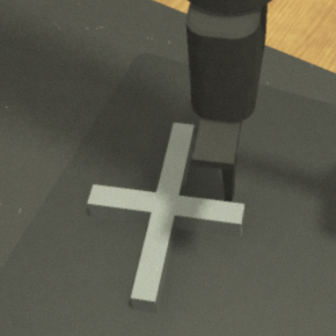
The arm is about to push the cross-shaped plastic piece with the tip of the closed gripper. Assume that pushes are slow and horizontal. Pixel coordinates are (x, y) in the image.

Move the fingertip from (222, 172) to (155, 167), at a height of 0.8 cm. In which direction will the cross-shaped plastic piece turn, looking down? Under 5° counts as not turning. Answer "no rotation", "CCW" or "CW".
CCW
